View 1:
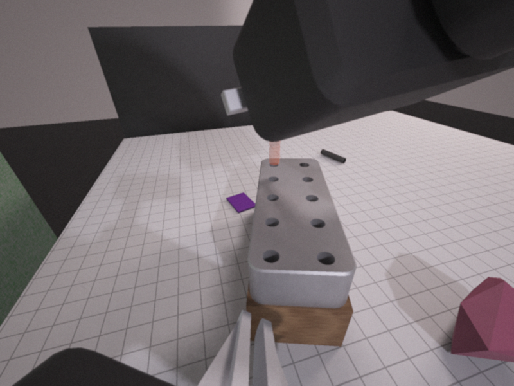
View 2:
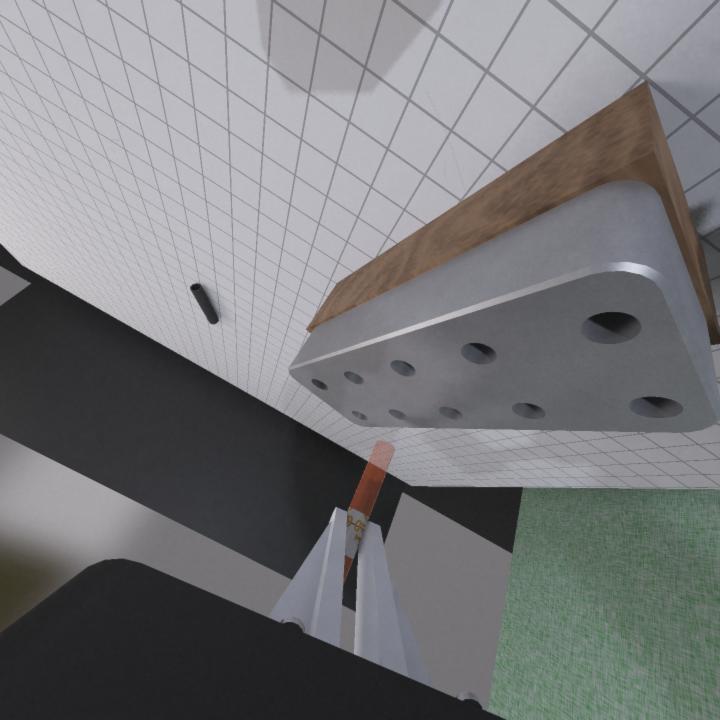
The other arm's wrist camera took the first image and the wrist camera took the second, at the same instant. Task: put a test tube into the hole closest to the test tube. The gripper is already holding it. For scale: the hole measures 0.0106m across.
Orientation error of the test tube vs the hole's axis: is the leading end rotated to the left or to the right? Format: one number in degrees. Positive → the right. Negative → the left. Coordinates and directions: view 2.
0

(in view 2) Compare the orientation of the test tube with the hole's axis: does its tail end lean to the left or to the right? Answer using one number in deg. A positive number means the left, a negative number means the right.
0
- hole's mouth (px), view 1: [273, 179]
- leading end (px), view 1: [274, 163]
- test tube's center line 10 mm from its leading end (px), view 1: [274, 152]
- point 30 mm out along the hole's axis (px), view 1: [273, 149]
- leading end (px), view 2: [386, 444]
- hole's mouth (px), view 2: [398, 414]
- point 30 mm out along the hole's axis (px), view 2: [375, 470]
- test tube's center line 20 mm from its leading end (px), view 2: [370, 484]
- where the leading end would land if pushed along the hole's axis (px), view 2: [398, 413]
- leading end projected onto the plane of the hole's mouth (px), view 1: [274, 179]
